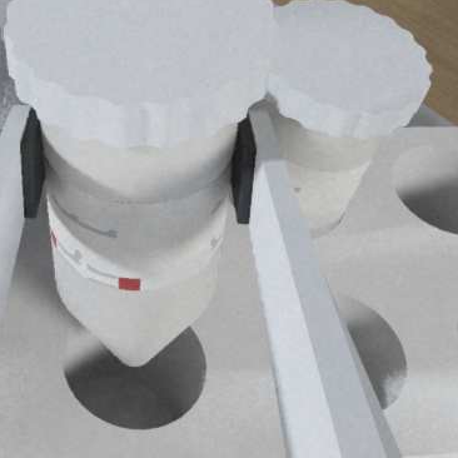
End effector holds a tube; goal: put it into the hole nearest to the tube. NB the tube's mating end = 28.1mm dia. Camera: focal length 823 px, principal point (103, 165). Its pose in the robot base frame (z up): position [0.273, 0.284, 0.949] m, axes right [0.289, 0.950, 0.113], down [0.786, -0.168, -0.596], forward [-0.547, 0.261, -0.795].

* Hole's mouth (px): (134, 360)
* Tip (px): (134, 350)
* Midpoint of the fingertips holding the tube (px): (138, 130)
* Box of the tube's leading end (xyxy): [116, 335, 152, 366]
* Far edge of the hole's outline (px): (150, 301)
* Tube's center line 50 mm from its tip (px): (137, 170)
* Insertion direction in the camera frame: [-0.10, 0.66, 0.74]
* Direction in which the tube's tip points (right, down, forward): [0.02, 0.71, 0.71]
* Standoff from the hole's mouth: 2 mm
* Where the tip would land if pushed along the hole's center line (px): (133, 355)
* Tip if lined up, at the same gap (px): (136, 355)
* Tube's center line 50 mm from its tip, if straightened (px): (178, 185)
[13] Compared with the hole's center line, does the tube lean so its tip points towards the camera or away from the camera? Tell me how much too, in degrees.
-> Towards, 1.3°
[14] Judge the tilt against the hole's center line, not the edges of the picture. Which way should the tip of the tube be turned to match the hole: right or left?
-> Left
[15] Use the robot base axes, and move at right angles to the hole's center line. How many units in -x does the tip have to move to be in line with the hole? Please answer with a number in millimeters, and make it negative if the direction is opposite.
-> -1
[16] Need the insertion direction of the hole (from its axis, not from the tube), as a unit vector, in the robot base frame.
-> [0.09, -0.02, -1.00]
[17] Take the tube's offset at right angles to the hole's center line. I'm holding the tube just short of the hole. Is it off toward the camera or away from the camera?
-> It's off away from the camera.
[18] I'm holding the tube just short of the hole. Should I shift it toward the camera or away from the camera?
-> I should shift it toward the camera.
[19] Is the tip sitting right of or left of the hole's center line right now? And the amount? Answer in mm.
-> Left, 1 mm
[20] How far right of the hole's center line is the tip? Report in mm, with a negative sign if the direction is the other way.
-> -1
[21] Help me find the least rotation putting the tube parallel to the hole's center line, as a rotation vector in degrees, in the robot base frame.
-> [-6, 5, -1]
